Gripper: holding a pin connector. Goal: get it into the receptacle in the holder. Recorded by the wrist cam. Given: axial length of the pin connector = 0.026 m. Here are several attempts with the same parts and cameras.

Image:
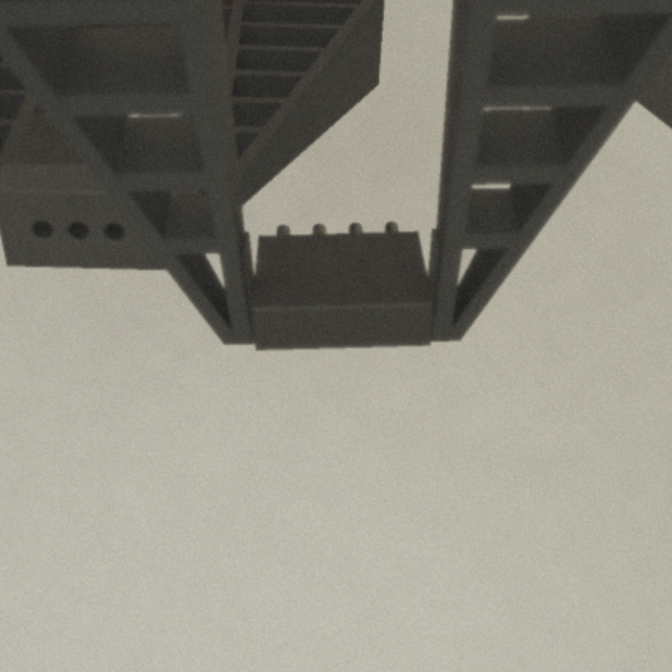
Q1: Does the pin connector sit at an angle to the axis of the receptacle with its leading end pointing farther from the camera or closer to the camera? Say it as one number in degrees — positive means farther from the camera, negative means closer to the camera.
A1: 2

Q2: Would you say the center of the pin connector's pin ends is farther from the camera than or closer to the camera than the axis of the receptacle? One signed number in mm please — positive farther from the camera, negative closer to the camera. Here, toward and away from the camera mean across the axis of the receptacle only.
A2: -7.9
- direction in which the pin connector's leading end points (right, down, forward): [-0.02, -0.62, 0.79]

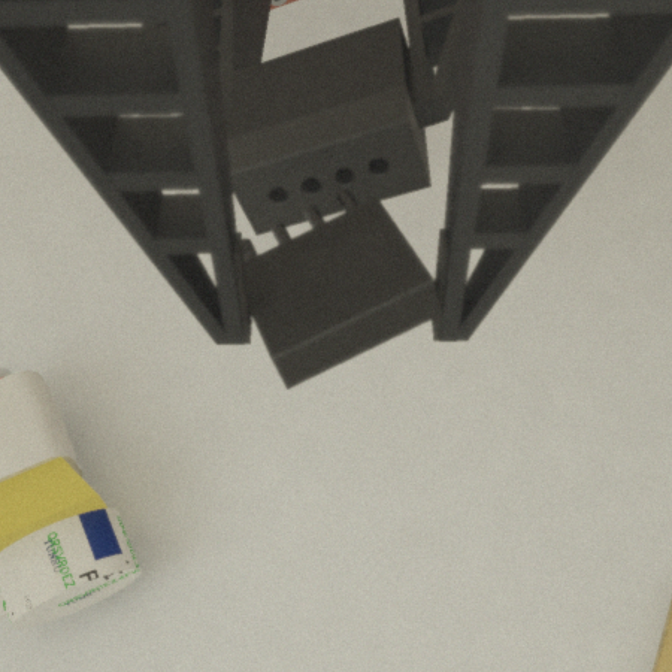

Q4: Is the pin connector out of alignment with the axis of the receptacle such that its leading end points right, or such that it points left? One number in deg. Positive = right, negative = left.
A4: -18

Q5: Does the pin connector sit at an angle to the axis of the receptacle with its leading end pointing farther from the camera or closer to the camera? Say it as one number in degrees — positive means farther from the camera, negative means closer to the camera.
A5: 7

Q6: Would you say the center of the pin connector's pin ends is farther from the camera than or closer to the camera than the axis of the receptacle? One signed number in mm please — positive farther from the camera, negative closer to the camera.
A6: -0.5
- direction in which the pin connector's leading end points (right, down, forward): [-0.32, -0.68, 0.66]

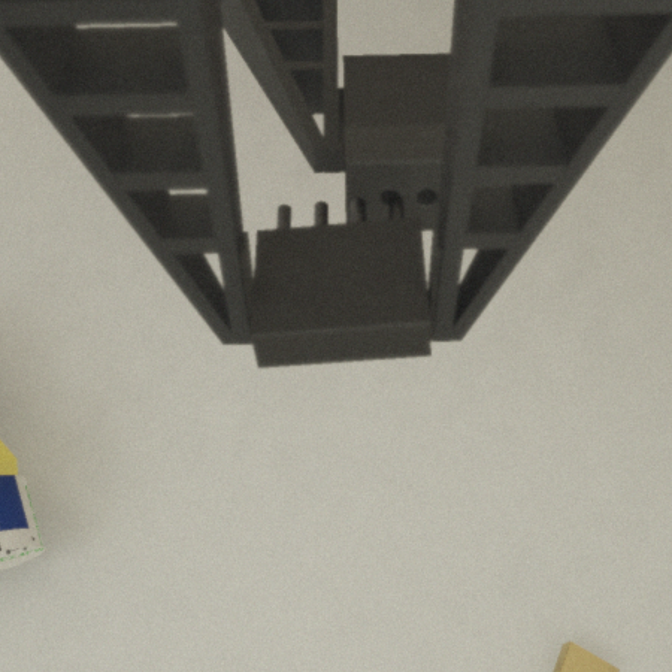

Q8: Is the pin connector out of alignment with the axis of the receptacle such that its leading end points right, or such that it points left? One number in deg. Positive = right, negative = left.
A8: 0

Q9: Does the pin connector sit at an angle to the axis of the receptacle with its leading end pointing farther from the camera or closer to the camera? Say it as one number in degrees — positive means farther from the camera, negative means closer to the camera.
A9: 0

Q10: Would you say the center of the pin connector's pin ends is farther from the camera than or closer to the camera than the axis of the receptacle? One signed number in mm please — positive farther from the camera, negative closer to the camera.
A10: -2.0
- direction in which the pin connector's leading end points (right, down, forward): [0.00, -0.79, 0.61]

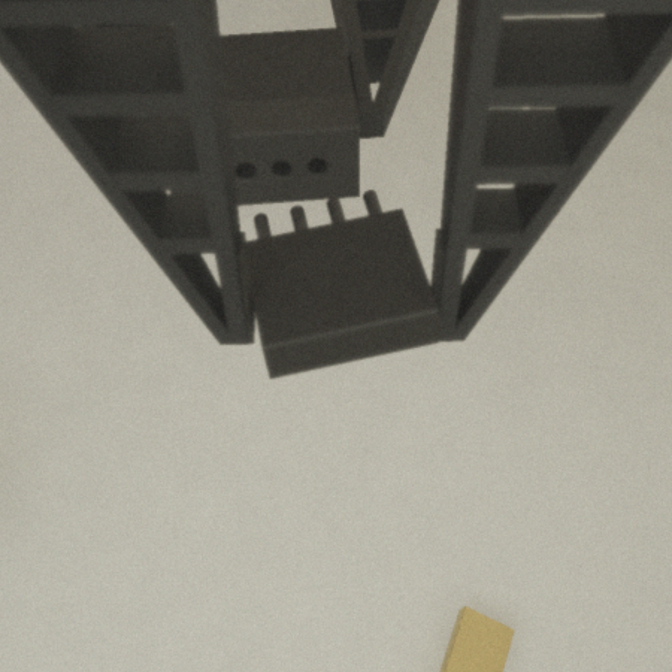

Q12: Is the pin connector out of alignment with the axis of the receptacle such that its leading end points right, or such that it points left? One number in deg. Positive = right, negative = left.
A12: -5

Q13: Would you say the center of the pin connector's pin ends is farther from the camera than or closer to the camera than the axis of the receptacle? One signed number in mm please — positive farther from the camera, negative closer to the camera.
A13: -0.2
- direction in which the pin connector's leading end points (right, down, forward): [-0.18, -0.78, 0.60]

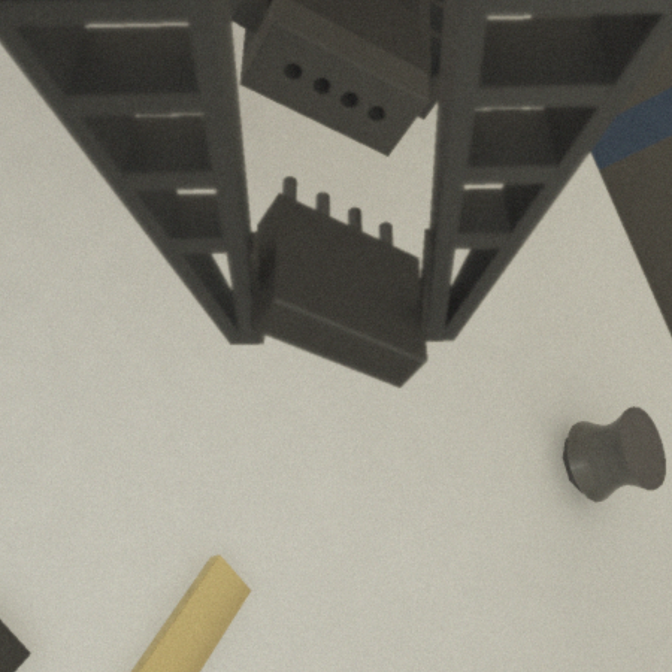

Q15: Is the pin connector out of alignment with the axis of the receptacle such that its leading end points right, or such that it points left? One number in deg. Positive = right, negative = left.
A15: 0

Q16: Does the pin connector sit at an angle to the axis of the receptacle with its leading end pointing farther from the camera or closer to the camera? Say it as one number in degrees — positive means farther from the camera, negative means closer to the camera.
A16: 0

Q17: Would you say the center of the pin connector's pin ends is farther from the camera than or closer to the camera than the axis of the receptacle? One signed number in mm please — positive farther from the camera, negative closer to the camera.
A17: -2.3
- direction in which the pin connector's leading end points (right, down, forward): [0.00, -0.79, 0.61]

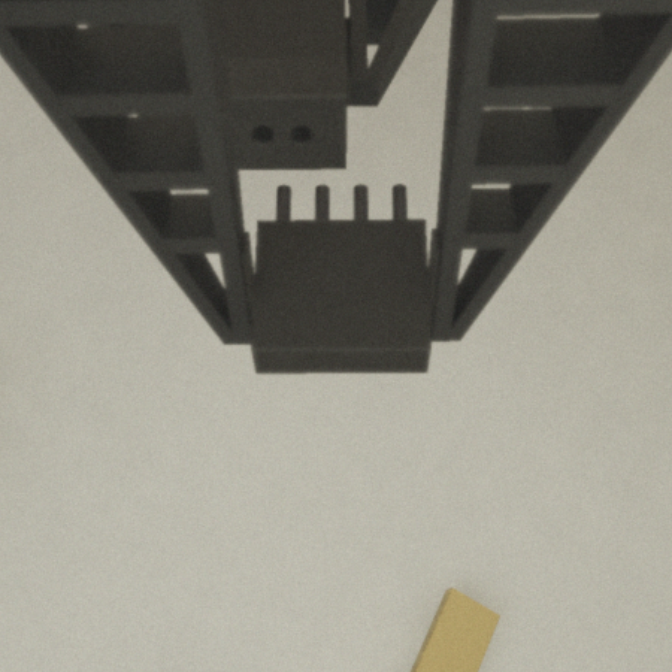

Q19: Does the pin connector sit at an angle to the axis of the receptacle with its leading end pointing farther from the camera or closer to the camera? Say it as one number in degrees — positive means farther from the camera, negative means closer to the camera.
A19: -9

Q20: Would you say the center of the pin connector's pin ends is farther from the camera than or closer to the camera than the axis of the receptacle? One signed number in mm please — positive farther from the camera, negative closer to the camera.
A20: 2.2
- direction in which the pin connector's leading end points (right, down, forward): [0.01, -0.91, 0.42]
